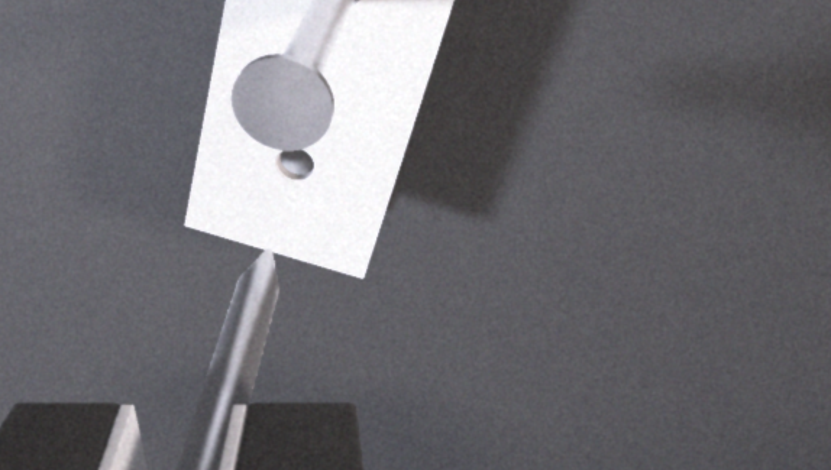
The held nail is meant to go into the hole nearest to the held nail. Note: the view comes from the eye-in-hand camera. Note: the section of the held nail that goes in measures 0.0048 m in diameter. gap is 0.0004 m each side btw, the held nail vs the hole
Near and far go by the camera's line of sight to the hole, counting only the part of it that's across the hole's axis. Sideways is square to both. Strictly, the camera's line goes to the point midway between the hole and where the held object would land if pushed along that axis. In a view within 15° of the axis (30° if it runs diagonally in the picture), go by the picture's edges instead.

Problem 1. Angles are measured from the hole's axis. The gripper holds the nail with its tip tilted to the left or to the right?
The tip is tilted to the left.

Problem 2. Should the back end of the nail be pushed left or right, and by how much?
Left, 3°

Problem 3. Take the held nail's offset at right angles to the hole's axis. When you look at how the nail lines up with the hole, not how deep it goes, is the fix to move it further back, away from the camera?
Yes

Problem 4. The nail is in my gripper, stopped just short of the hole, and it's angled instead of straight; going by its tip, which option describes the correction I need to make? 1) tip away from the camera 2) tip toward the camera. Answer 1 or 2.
2

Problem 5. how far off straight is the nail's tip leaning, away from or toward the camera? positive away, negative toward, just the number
+2°

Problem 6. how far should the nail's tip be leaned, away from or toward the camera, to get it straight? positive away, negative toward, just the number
-2°

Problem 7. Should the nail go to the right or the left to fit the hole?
It should go to the left.

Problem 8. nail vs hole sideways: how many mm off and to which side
1.1 mm, right

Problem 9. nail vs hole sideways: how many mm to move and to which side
1.1 mm, left
